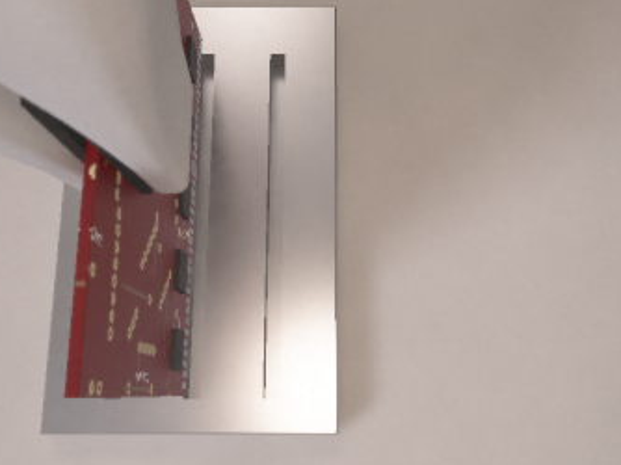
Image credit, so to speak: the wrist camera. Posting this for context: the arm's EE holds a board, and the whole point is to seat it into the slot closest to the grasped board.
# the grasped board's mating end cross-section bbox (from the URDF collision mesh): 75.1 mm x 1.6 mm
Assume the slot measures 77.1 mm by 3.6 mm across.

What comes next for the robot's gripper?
It's lined up and straight, so guide it straight in.
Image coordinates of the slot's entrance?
(200, 216)
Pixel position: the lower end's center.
(190, 206)
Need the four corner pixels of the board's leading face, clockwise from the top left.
(194, 46), (202, 46), (186, 387), (177, 387)
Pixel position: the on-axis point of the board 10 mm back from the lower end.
(181, 193)
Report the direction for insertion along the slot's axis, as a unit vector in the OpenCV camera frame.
[0.00, 0.25, 0.97]
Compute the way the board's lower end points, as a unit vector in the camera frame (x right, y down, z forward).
[0.00, 0.25, 0.97]
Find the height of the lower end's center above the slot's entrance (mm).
10 mm
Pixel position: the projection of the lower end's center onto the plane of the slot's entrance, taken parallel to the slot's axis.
(198, 217)
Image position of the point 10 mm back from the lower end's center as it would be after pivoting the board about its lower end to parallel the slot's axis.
(181, 193)
